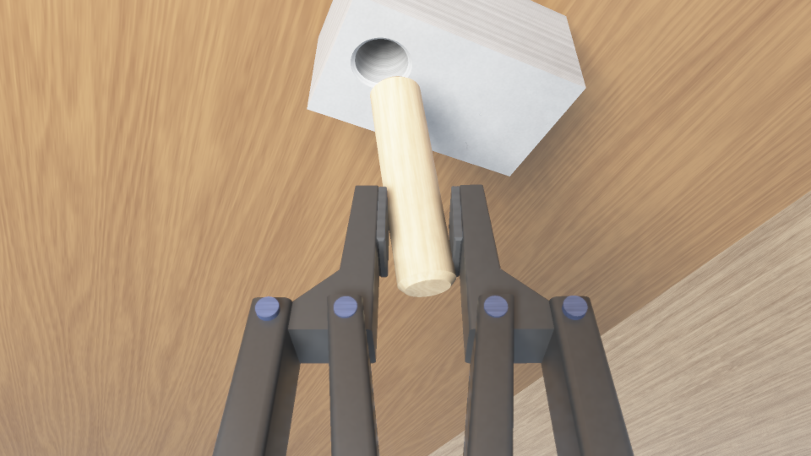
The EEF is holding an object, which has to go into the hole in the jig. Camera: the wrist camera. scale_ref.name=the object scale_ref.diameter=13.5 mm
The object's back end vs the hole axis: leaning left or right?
Right
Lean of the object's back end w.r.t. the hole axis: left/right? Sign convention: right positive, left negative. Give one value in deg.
+9.0
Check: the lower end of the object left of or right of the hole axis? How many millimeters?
4 mm right
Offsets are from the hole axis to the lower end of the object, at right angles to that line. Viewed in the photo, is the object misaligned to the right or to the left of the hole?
Right
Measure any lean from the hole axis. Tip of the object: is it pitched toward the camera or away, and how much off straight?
Toward, 11.1°
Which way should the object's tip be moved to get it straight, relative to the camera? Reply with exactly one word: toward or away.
away
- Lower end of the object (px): (394, 89)
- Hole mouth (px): (381, 64)
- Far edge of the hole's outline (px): (380, 85)
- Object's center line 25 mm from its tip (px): (407, 168)
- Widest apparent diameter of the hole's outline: 54 px
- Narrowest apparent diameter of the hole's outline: 44 px
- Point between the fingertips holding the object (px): (419, 206)
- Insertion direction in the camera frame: [0.01, -0.79, 0.62]
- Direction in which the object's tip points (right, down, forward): [-0.14, -0.89, 0.44]
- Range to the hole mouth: 17.3 cm
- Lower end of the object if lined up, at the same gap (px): (380, 88)
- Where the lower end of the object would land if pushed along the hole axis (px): (395, 65)
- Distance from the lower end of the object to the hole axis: 4 mm
